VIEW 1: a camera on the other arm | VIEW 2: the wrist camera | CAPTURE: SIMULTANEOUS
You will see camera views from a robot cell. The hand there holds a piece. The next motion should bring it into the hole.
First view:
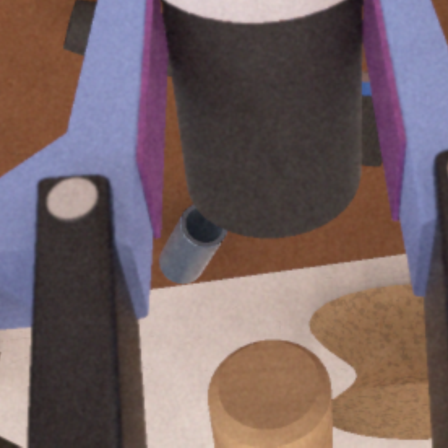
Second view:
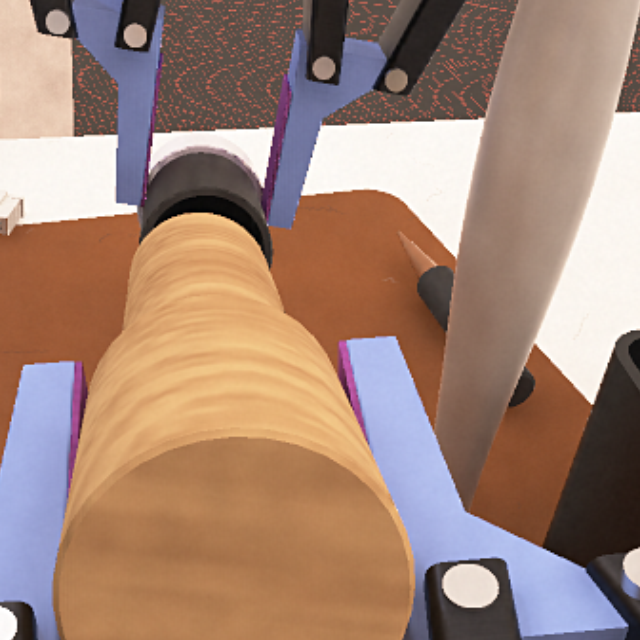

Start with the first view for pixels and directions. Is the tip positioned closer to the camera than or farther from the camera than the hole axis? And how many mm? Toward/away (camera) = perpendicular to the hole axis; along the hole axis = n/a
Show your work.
The first view: tip at [268, 383], hole at [273, 174]
The second view: tip at [199, 278], hole at [206, 254]
Let g be the gap along the axis, d the offset away from the first view's camera, and s the offset to the right in the first view
s ≈ -3.2 mm
In the first view it looks 35.7 mm out along the axis: 0.72 g - 0.7 d - 0.01 s = 35.7
In the second view it looks 3.8 mm out along the axis: 0.26 g + 0.94 d + 0.24 s = 3.8
Solving: g = 42.8 mm, d = -7.0 mm
Answer: 7.0 mm closer
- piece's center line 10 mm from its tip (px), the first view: [272, 418]
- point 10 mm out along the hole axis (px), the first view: [276, 219]
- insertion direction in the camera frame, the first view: [-0.02, -0.80, -0.60]
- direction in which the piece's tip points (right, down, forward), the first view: [-0.02, -0.82, -0.57]
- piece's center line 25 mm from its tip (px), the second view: [204, 323]
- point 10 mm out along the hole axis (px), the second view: [207, 267]
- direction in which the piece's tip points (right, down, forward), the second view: [-0.10, -0.36, 0.93]
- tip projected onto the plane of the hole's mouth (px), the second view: [195, 216]
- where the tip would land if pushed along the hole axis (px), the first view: [254, 209]
